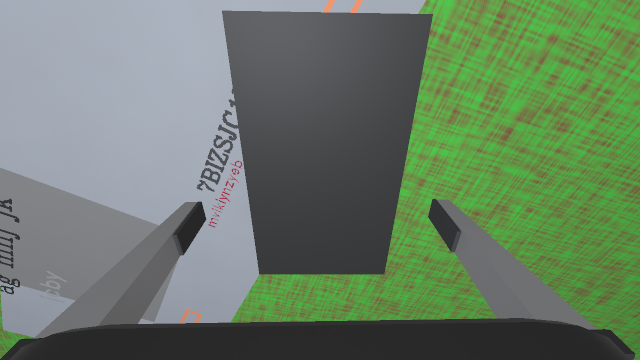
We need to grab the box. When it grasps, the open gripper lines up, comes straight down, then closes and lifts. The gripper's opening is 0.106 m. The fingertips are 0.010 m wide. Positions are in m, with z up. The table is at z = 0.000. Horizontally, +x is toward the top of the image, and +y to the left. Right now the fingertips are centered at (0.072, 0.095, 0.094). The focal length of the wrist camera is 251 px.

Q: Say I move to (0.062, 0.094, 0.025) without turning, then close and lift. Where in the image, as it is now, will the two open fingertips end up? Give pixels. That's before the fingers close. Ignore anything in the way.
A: (246, 166) and (391, 164)

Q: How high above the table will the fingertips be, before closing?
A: 0.025 m

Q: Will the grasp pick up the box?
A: Yes.
